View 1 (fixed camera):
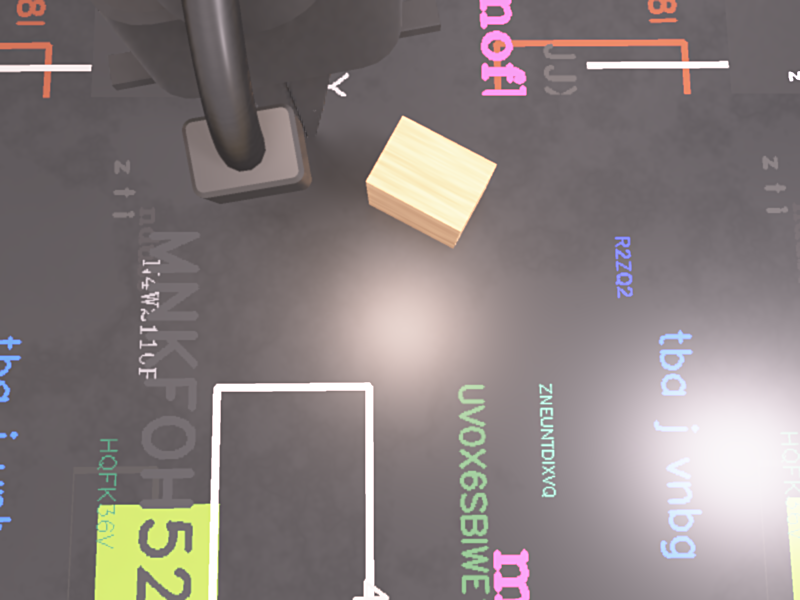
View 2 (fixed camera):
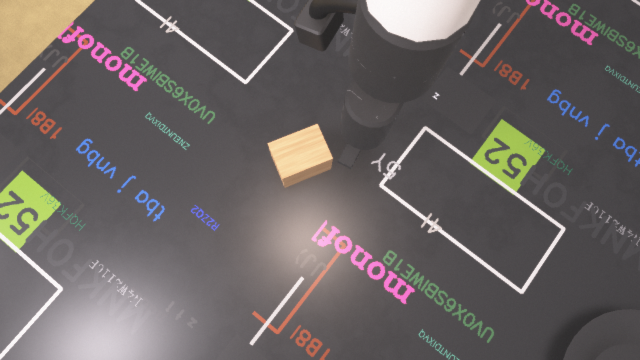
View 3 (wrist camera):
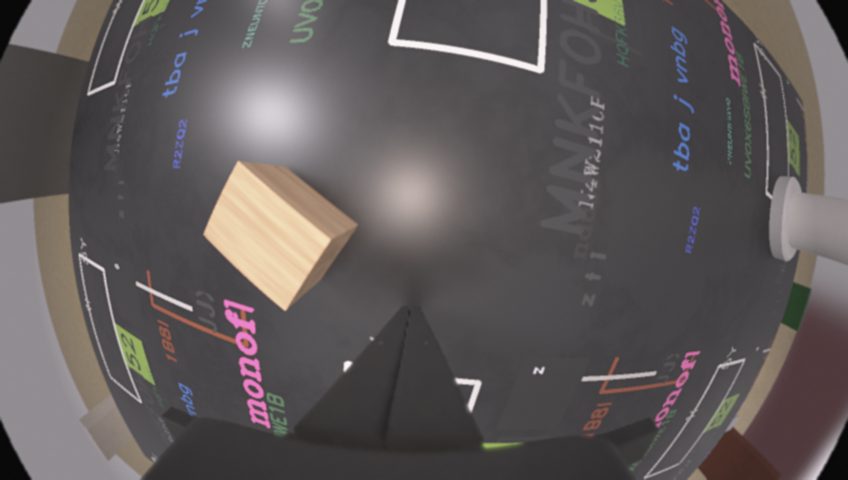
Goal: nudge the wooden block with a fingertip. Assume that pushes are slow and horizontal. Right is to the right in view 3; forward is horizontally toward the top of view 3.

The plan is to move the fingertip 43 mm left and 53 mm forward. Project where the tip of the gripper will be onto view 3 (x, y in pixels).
(318, 207)

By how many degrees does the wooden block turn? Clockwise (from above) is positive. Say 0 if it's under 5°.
-39

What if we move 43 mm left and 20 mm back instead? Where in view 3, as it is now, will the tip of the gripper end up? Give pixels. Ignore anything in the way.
(332, 345)

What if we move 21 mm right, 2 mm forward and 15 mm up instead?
(458, 327)

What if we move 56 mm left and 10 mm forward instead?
(302, 292)
